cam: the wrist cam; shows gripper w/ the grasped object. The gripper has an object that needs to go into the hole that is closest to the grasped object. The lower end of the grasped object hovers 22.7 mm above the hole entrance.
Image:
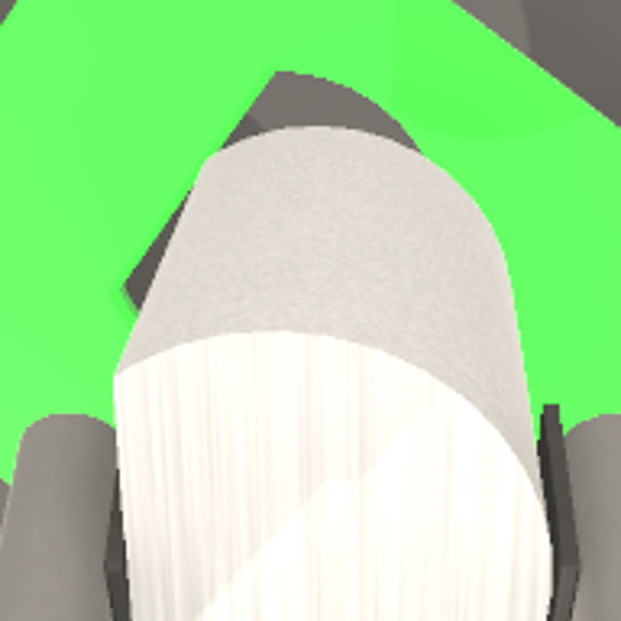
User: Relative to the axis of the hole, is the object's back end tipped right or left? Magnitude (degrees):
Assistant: 2 degrees left
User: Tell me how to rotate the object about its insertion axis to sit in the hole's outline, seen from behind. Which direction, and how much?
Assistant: Clockwise, 36 degrees
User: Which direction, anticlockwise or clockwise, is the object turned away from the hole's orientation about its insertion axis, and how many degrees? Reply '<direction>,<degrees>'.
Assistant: anticlockwise,36
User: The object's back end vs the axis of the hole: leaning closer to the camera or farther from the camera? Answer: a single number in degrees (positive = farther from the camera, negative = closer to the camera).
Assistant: 3
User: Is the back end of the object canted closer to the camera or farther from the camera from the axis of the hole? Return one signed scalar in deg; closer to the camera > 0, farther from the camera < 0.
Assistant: -3
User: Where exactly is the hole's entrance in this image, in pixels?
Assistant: (275, 239)
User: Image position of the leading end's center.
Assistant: (319, 312)
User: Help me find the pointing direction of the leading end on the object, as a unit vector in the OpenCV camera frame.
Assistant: [0.04, -0.52, 0.86]
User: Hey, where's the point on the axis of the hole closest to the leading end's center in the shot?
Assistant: (264, 308)
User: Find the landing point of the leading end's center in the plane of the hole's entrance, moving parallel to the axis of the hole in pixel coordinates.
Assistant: (322, 242)
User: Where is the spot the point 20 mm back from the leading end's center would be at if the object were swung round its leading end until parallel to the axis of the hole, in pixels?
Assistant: (315, 394)
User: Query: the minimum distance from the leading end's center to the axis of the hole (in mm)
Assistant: 4.9
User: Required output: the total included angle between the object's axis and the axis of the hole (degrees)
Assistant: 4
